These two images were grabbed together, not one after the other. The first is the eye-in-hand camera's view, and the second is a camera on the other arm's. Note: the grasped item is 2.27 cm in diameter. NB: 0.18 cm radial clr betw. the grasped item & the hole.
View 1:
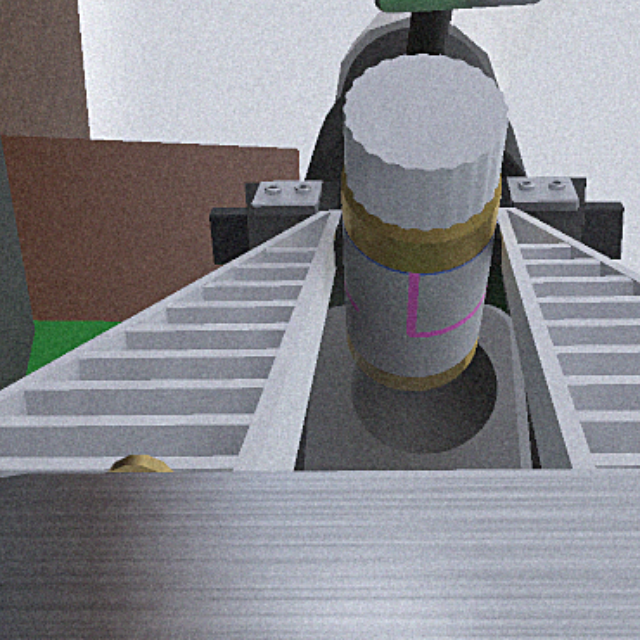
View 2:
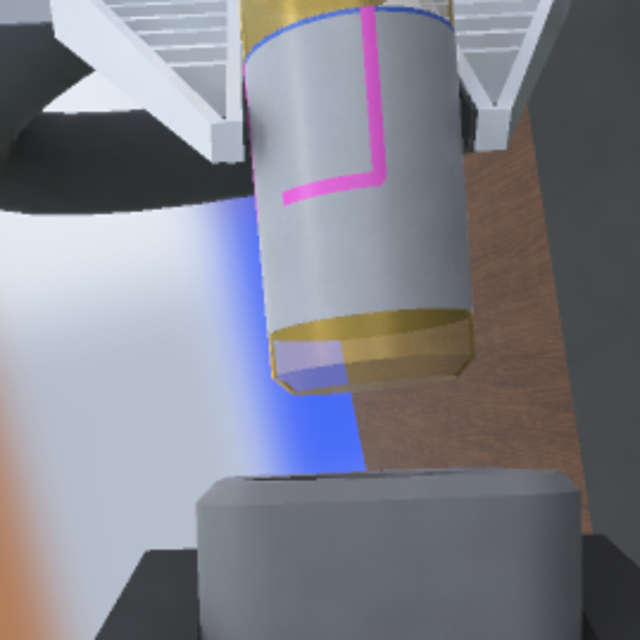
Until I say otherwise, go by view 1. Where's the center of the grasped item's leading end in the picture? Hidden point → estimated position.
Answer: [411, 338]
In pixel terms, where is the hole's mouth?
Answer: [423, 384]
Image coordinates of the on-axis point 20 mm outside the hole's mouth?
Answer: [422, 325]
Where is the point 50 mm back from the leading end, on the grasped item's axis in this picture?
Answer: [423, 141]
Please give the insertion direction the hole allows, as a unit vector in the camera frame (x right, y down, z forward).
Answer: [0.03, 0.66, 0.75]
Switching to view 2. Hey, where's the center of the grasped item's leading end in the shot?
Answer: [373, 386]
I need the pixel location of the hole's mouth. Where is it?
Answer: [355, 475]
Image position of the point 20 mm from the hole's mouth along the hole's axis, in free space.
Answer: [351, 302]
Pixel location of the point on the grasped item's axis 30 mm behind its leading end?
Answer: [352, 108]
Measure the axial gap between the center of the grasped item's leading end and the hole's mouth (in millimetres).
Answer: 10.1 mm
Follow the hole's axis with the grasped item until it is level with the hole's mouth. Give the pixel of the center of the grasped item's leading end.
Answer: [375, 475]
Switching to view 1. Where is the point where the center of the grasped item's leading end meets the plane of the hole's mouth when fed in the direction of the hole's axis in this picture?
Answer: [412, 367]
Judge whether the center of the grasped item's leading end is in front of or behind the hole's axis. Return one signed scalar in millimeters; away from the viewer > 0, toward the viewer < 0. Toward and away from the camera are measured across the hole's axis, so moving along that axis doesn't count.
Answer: 3.6
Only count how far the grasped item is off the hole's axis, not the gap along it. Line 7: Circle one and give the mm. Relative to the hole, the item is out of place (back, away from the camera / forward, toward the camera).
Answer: Back, away from the camera, 3.6 mm
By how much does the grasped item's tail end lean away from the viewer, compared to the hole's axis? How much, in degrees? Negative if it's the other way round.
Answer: 0
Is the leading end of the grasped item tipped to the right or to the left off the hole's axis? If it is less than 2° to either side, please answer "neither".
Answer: Left
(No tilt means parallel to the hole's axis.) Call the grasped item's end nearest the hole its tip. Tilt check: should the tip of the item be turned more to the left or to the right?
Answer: right
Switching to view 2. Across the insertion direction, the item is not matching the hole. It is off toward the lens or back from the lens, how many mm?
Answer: Toward the lens, 3.3 mm.
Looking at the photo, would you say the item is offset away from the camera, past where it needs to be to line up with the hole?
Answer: No
